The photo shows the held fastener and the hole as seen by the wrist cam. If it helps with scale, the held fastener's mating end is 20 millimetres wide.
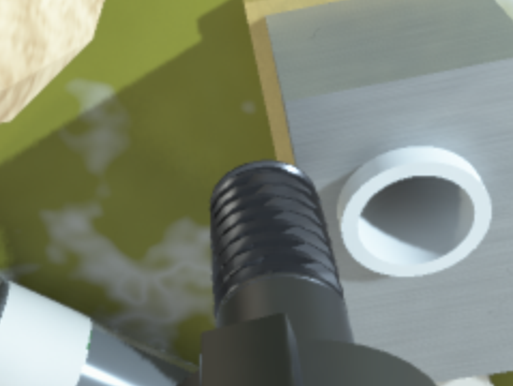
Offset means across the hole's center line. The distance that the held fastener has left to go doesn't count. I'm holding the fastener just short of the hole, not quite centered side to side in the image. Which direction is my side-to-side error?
Leftward.
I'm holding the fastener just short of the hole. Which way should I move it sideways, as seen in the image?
Right.
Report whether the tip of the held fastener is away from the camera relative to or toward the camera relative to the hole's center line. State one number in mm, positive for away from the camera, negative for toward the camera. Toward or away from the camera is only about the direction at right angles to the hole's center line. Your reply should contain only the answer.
-14.7
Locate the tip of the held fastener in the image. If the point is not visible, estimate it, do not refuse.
(263, 201)
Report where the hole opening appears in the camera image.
(416, 221)
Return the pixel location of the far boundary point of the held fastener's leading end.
(276, 237)
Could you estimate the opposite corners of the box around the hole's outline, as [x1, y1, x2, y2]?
[357, 175, 474, 264]
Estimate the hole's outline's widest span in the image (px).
119 px
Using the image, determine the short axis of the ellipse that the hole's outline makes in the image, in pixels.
87 px
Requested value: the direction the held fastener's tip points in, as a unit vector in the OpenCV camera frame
[-0.01, -0.45, 0.89]
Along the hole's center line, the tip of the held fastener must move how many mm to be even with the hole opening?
1.6 mm
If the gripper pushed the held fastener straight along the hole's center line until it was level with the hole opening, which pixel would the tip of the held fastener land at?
(262, 195)
